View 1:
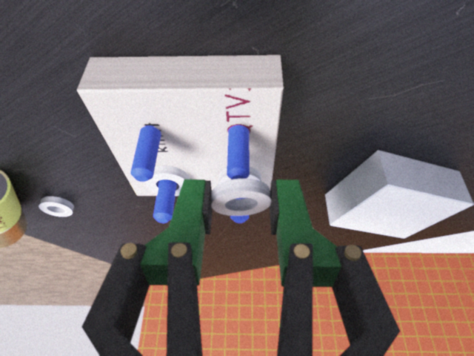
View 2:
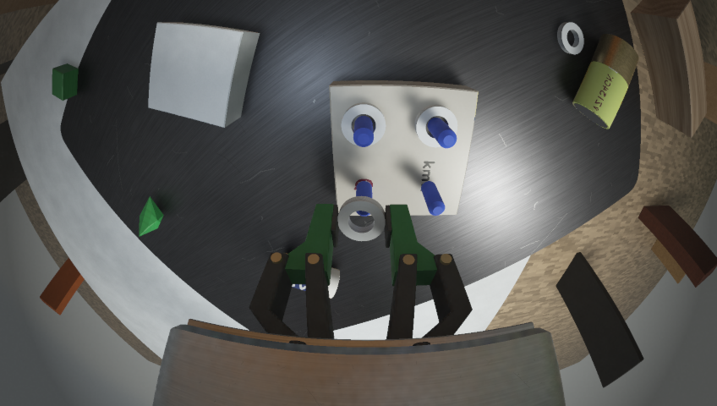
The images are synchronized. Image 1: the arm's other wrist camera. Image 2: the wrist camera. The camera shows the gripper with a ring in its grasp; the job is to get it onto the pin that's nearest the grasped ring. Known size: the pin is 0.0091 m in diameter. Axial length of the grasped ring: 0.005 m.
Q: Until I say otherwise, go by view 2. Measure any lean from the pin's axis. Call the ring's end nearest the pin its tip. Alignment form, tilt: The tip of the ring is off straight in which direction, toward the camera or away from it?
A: The tip is off straight by 4° away from the camera.

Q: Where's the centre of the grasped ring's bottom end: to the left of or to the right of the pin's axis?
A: Left

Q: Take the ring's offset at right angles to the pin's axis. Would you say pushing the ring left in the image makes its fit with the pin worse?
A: Yes

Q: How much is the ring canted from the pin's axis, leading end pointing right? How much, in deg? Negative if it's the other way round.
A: +4

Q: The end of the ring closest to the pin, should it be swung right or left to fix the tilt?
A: It should be swung left.
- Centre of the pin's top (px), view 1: (237, 178)
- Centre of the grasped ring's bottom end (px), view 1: (240, 192)
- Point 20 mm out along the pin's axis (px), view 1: (237, 225)
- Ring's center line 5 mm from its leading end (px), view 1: (241, 204)
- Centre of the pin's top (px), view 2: (364, 211)
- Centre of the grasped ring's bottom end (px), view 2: (362, 216)
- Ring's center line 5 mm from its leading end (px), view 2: (361, 221)
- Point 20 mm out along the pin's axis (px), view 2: (364, 237)
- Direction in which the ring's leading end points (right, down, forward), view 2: [0.09, -0.48, 0.87]
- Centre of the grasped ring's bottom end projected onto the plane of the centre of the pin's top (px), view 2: (362, 209)
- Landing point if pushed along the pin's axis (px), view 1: (240, 179)

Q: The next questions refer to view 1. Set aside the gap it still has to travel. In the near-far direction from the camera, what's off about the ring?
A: It's too far from the camera.
